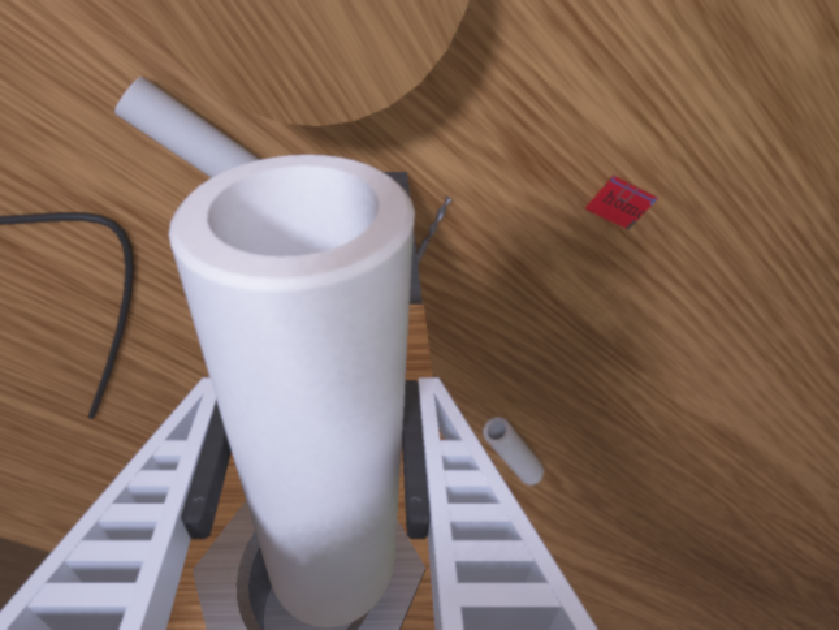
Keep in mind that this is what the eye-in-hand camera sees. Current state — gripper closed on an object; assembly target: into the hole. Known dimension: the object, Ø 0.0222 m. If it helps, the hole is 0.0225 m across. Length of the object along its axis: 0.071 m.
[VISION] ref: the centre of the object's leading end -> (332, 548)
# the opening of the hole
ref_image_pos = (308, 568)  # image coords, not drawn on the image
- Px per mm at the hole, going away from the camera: 5.9
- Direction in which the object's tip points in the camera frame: [0.00, 0.82, 0.57]
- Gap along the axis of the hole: 8.2 mm
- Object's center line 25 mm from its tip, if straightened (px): (319, 471)
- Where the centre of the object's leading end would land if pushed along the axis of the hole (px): (335, 569)
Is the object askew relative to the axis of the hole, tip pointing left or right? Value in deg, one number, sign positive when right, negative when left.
-1
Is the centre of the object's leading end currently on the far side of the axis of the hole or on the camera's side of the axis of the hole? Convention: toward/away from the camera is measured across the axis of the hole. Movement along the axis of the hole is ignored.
Camera's side
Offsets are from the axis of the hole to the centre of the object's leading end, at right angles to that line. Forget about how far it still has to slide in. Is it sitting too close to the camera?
Yes
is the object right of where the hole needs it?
yes
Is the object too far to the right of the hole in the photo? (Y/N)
Y
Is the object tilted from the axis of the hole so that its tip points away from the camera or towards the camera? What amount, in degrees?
1 degree away
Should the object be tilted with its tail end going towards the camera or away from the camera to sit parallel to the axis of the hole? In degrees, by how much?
1 degree away
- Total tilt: 2 degrees
